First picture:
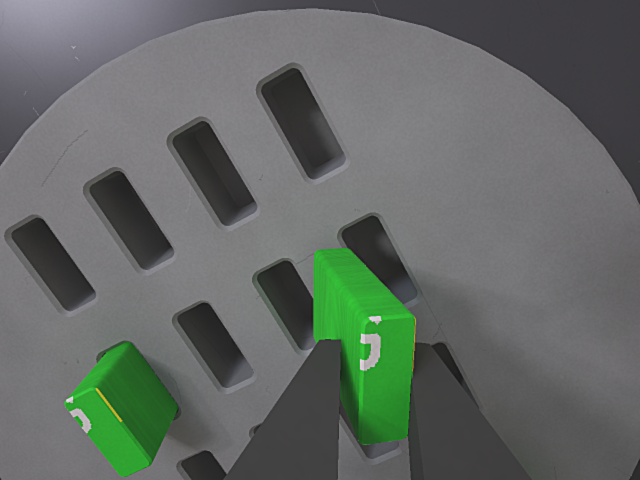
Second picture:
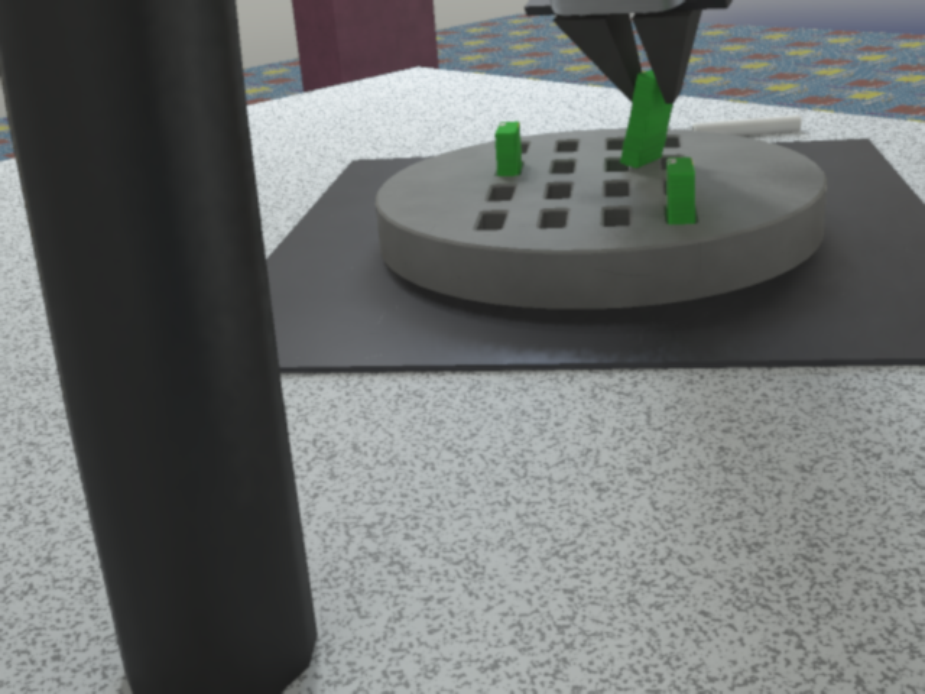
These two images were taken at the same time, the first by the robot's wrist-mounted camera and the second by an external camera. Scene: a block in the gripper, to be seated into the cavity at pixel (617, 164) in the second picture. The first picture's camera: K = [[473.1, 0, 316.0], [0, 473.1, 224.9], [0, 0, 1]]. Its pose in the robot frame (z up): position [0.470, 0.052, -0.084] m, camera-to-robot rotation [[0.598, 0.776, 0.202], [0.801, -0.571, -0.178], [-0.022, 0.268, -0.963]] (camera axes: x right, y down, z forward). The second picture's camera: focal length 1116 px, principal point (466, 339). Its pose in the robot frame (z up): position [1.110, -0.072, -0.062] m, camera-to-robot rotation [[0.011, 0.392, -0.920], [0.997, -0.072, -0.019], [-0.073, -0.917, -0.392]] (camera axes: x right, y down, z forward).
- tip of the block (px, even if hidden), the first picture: (331, 294)
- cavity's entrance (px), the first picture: (295, 308)
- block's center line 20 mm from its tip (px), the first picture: (349, 322)
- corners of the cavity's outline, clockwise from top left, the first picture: (253, 277), (288, 259), (335, 338), (301, 355)
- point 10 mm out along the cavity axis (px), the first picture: (293, 323)
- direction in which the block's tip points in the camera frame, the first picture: [-0.20, -0.23, 0.95]
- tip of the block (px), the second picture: (640, 160)
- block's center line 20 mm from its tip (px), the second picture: (648, 125)
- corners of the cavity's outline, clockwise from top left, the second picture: (606, 157), (628, 156), (629, 171), (605, 171)
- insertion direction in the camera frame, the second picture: [0.07, 0.92, 0.39]
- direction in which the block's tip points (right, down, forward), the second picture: [-0.13, 0.86, 0.49]
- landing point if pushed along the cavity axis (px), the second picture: (640, 163)
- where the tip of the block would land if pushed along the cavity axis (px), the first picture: (331, 292)

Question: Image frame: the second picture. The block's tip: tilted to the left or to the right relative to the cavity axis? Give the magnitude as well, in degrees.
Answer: 12° left

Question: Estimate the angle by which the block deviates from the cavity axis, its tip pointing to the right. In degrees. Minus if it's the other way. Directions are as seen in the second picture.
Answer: -12

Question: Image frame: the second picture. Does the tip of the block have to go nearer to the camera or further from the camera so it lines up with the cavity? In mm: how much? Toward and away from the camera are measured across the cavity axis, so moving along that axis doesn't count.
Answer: 0.5 mm further

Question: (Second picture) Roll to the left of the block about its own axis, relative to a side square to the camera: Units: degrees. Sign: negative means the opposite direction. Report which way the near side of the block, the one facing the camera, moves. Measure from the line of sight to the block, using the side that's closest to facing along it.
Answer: 25

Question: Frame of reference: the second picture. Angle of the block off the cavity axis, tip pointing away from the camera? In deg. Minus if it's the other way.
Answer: 5

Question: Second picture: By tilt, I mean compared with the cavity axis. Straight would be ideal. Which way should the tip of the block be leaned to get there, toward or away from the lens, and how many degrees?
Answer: Toward the lens, 5°

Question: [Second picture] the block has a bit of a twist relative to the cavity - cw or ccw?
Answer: cw

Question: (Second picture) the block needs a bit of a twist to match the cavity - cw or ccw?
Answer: ccw

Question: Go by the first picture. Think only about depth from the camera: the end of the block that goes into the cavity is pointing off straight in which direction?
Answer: Away from the camera

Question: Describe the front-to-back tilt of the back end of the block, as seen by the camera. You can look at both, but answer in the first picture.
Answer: Leaning toward the camera
